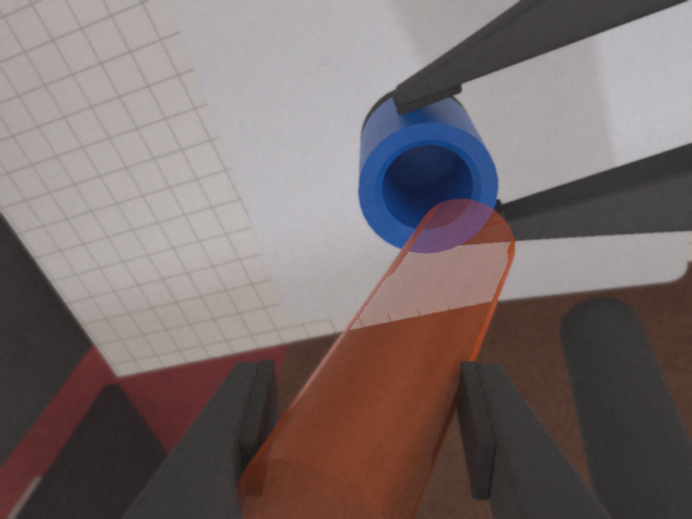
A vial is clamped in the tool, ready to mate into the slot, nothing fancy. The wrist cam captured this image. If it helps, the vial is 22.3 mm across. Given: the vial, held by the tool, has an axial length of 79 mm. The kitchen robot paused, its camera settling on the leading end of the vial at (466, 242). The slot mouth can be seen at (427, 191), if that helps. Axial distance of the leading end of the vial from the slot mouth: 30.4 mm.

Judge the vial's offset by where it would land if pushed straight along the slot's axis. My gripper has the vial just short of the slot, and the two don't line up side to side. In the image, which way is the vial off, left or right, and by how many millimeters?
Right, 5.8 mm

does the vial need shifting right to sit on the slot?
no

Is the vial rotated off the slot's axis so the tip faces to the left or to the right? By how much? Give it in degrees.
right, 21°

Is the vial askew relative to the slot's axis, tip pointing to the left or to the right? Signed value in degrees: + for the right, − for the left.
21

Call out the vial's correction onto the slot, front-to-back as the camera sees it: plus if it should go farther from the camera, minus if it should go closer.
-2.1 mm

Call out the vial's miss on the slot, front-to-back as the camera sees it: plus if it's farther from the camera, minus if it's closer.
+2.1 mm

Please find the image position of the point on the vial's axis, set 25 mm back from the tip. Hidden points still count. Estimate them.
(435, 299)

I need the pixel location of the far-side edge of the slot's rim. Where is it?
(438, 231)

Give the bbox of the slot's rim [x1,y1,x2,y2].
[382, 147, 473, 232]

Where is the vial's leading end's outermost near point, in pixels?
(457, 202)

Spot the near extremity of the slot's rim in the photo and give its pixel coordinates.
(416, 149)

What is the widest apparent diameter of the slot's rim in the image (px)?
93 px

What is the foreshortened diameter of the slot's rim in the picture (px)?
84 px

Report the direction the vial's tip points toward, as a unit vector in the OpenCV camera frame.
[0.39, -0.46, 0.80]

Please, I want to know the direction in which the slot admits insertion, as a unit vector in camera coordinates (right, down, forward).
[0.03, -0.45, 0.89]

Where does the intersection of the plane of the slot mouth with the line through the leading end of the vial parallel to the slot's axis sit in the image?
(450, 192)

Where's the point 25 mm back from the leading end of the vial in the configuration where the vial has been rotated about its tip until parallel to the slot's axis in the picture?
(484, 300)

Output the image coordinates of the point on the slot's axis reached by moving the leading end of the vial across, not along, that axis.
(439, 241)
